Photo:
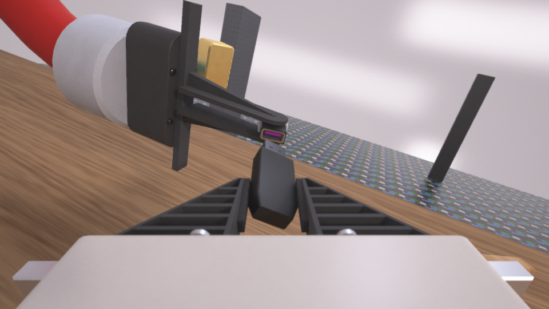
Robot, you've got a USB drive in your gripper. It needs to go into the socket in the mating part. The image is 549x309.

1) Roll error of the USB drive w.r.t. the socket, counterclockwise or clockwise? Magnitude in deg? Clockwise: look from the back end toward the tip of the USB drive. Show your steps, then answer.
Across its tip, its midline runs from (263, 142) to (283, 151)
Matched to the socket, that would run from (262, 144) to (284, 148)
So it's rolled about 15° clockwise
So: Clockwise, 15°
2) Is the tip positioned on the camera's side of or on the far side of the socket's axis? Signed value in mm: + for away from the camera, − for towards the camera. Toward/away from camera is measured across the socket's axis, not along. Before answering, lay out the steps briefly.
Tip at (273, 146), socket at (272, 135)
Gap along the axis ≈ 18.7 mm
Pushed straight in, it lands at (273, 133)
Its miss has a component of 2.3 px towards the camera
Scale that way ≈ 1.57 px/mm
Offset = 2.3 / 1.57 = 1.5 mm
So: -1.5
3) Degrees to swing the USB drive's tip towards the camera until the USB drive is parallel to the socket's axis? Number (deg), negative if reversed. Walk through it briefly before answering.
If it were straight, the USB drive would be seen about 25° from end-on
It's seen about 33° from end-on
Its back end leans 33 - 25 = 8° away from the camera, so its tip points towards the camera
So: -8
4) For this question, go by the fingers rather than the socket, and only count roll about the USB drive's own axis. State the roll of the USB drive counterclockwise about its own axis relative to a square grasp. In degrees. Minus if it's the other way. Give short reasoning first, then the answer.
Across its tip, its midline runs from (263, 142) to (283, 151)
Square in the fingers, that would run from (262, 146) to (284, 146)
So it's rolled about 28° clockwise
So: -28
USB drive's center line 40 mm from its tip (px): (272, 199)
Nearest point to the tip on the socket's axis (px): (272, 149)
